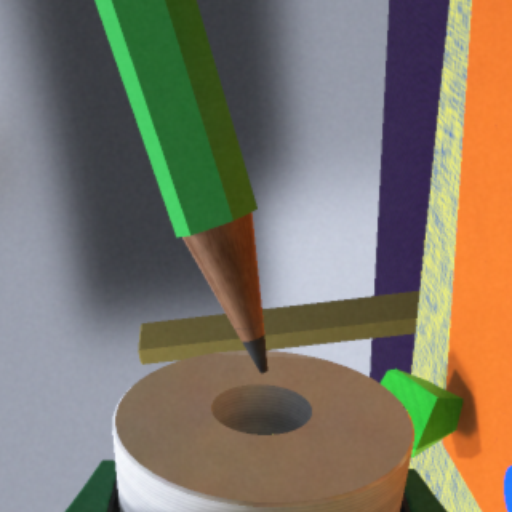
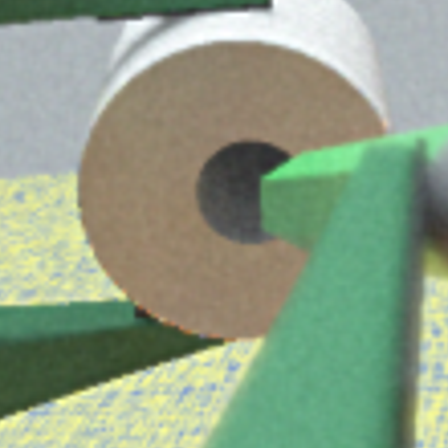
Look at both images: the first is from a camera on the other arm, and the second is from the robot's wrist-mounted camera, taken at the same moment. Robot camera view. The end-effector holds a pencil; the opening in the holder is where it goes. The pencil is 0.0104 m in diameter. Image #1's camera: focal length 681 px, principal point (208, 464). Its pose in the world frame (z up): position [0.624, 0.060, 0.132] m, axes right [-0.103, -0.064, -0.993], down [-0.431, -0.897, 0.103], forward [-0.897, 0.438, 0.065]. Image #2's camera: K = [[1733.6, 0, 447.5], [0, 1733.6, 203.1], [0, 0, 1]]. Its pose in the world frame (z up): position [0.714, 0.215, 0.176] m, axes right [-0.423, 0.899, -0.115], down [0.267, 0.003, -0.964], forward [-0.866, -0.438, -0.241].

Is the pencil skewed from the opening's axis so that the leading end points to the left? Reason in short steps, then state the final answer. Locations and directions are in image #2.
Leading end at (280, 203)
50 mm back along its center line: (353, 203)
If it were straight, that would be at (279, 399)
The difference has a component of 68.5 px to the right
At about 11.29 px/mm, that's 68.5 / 11.29 = 6.1 mm
Its back end leans asin(6.1 / 50) = 7° that way, so its leading end points to the left
So: yes
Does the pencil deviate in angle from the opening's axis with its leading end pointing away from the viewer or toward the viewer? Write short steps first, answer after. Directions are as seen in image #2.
Leading end at (280, 203)
50 mm back along its center line: (353, 203)
If it were straight, that would be at (279, 399)
The difference has a component of 181.6 px toward the viewer
At about 10.32 px/mm, that's 181.6 / 10.32 = 17.6 mm
Its back end leans asin(17.6 / 50) = 21° that way, so its leading end points away from the viewer
So: away
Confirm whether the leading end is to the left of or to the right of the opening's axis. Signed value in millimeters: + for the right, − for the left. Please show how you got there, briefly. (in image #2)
Leading end at (280, 203), opening at (251, 192)
Gap along the axis ≈ 3.6 mm
Pushed straight in, it lands at (280, 192)
Its miss has a component of 28.6 px to the right
Scale that way ≈ 8.51 px/mm
Offset = 28.6 / 8.51 = 3.4 mm
So: 3.4
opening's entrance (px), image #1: (261, 408)
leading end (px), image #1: (264, 371)
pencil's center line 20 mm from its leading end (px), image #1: (215, 219)
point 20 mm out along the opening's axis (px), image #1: (270, 255)
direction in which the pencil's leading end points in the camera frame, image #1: [0.32, 0.86, 0.38]
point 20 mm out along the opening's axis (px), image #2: (248, 257)
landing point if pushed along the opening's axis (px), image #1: (262, 395)
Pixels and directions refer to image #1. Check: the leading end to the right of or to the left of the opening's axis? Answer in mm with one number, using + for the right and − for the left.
0.1
